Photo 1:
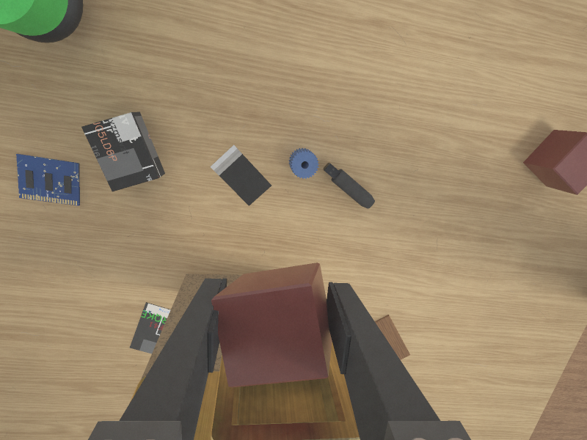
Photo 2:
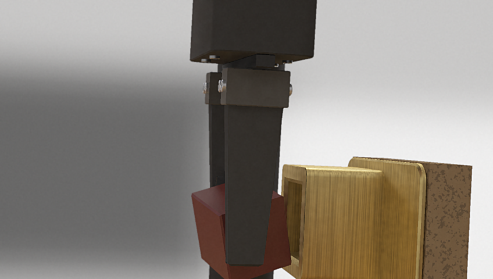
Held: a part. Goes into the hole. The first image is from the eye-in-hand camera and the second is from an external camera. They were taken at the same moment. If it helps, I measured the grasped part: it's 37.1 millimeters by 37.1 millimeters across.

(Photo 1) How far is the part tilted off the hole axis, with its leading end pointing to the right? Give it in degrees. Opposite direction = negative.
+15
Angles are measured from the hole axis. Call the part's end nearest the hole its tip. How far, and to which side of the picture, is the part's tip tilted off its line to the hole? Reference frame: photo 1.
15° to the right
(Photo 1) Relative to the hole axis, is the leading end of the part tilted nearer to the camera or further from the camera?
Nearer
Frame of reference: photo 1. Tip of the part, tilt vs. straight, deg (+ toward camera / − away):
15°
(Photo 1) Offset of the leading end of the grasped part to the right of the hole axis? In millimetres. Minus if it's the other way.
-0.1
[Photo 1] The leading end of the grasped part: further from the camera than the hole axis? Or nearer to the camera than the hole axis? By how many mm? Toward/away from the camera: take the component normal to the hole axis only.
Nearer, 0.2 mm
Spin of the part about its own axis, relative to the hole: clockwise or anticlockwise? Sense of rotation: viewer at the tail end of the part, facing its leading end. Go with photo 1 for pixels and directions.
Clockwise
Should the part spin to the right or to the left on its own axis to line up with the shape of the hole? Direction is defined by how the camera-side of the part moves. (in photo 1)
Right
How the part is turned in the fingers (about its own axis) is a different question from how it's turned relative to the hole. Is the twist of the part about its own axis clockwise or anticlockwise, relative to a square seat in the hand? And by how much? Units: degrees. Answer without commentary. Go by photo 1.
Clockwise, 14°
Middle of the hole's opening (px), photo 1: [285, 379]
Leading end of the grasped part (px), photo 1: [286, 359]
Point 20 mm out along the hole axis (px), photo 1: [288, 339]
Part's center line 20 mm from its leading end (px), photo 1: [277, 312]
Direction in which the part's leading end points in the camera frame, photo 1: [0.18, 0.98, 0.05]
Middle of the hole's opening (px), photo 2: [291, 219]
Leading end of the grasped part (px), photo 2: [271, 218]
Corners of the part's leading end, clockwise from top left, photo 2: [251, 177], [283, 196], [291, 261], [260, 239]
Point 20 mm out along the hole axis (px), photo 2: [252, 218]
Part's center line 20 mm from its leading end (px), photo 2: [236, 230]
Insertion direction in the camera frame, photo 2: [0.98, 0.05, 0.17]
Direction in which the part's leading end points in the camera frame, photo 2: [0.89, -0.24, 0.38]
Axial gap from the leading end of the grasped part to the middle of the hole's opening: 10.4 mm
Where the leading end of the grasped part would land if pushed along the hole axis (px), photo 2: [291, 219]
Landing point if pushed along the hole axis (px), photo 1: [285, 379]
